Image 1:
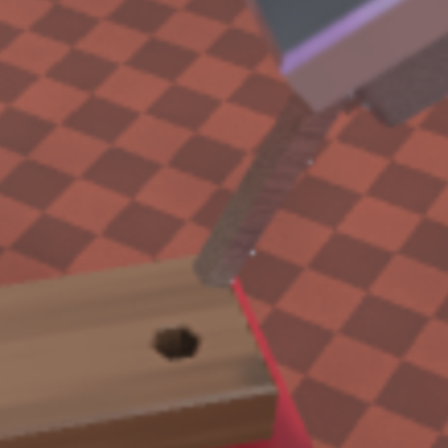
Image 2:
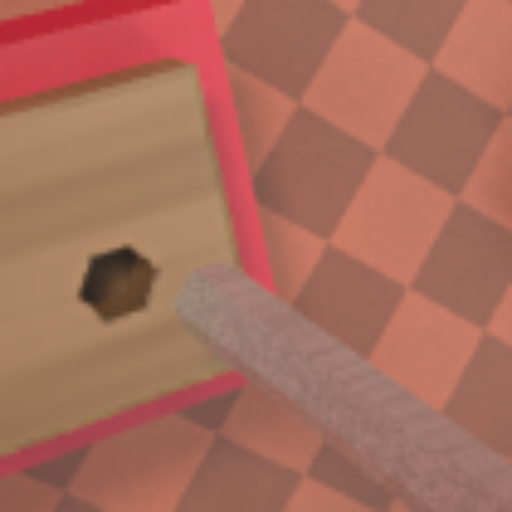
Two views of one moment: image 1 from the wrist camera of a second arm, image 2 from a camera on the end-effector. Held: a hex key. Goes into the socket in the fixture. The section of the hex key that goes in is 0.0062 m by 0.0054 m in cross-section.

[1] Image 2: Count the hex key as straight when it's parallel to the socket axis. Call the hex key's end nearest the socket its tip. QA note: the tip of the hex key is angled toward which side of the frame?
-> Left

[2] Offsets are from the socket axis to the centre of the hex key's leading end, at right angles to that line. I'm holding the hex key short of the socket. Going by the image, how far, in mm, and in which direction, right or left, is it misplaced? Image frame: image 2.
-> 4.1 mm, right

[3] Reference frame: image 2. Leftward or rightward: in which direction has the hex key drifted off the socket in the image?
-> Rightward

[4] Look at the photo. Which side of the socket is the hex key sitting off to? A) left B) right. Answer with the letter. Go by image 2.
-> B

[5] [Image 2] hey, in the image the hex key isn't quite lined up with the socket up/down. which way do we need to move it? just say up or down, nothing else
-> down

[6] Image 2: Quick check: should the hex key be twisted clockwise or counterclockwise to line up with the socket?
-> counterclockwise

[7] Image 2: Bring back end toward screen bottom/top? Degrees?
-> Toward screen top, 13°

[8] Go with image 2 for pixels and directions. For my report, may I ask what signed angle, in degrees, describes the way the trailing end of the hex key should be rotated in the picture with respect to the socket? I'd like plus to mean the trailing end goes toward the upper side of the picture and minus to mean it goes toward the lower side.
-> +13°

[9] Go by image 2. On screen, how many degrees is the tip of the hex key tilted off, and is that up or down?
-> 13°, up
